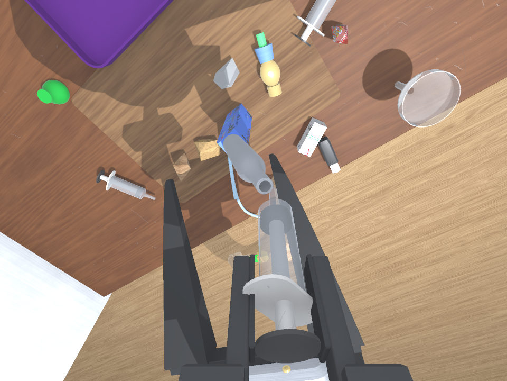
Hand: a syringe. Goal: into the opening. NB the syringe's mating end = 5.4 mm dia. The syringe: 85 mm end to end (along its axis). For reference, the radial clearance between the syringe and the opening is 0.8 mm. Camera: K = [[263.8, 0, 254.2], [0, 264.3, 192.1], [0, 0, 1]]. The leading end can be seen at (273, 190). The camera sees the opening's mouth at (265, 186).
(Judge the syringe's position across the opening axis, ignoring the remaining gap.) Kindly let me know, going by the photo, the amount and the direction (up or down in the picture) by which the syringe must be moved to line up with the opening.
Up, 2 mm
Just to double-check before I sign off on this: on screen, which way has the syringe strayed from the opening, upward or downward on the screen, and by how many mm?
Downward, 2 mm
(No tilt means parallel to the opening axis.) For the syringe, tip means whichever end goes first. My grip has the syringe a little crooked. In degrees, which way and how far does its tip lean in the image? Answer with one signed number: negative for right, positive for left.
-12°
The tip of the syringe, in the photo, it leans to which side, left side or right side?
right
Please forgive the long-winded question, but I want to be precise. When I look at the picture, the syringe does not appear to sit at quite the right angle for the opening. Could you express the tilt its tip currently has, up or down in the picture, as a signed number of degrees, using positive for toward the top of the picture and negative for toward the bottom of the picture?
+16°
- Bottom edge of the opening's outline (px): (264, 192)
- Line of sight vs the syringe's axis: 37°
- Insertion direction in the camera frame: [-0.22, -0.36, 0.91]
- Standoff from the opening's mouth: 2 mm
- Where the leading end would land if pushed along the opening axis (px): (271, 188)
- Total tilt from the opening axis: 20°
